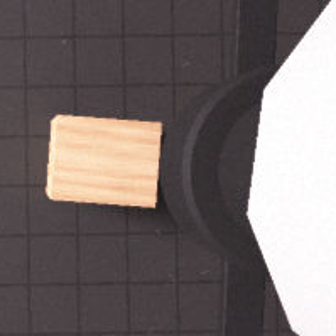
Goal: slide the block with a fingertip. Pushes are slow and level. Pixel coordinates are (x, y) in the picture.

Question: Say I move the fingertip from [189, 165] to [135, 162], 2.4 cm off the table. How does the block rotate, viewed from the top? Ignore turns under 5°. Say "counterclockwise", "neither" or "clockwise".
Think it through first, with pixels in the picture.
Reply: In the picture, it goes mostly left.
The center of mass is at [99, 160].
The push's line passes through the center of mass.
Pushing left, through the center of mass, slides it with almost no turn.
Answer: neither
